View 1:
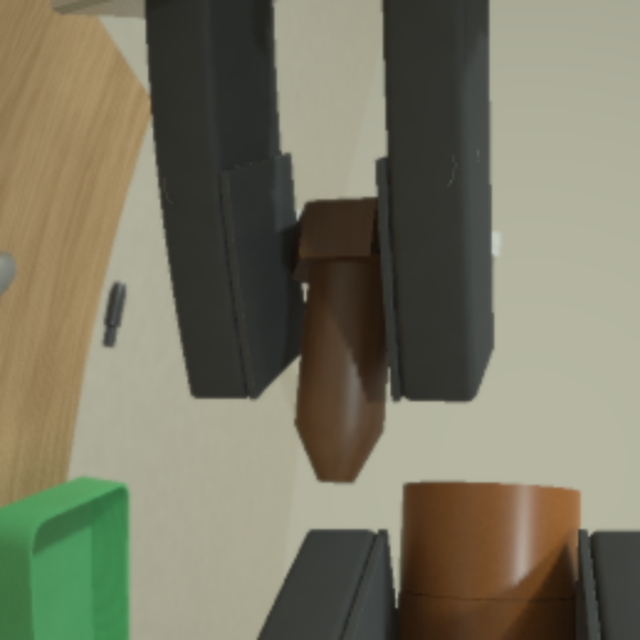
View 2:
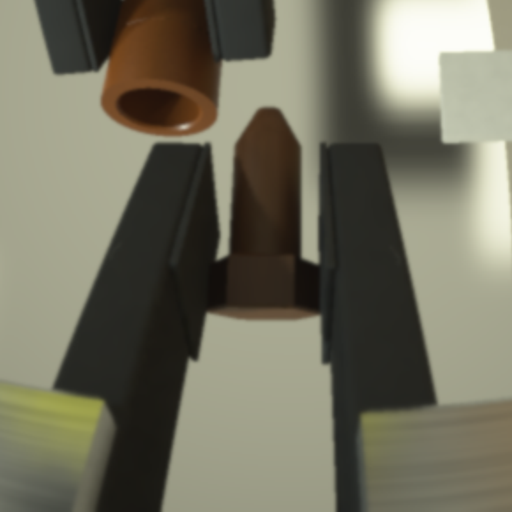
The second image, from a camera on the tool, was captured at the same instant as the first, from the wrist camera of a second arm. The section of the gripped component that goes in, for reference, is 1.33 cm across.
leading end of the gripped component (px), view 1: (335, 482)
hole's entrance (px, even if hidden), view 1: (492, 488)
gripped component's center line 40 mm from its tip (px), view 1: (358, 223)
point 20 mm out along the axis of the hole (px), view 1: (498, 348)
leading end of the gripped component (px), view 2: (269, 112)
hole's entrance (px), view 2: (158, 110)
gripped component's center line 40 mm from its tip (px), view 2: (263, 313)
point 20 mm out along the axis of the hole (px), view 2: (146, 202)
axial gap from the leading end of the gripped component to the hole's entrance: 0.2 mm
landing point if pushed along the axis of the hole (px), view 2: (269, 112)
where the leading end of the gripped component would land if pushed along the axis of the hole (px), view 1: (335, 483)
